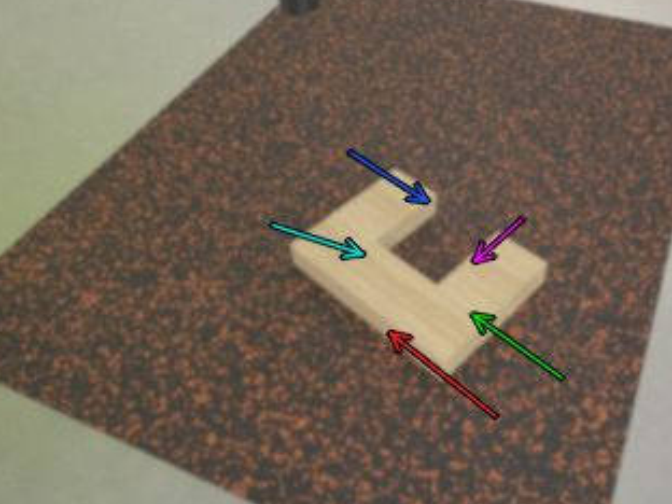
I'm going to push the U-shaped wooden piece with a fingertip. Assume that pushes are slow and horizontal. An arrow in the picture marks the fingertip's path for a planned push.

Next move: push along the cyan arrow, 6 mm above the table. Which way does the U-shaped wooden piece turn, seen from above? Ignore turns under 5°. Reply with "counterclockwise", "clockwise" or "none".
none
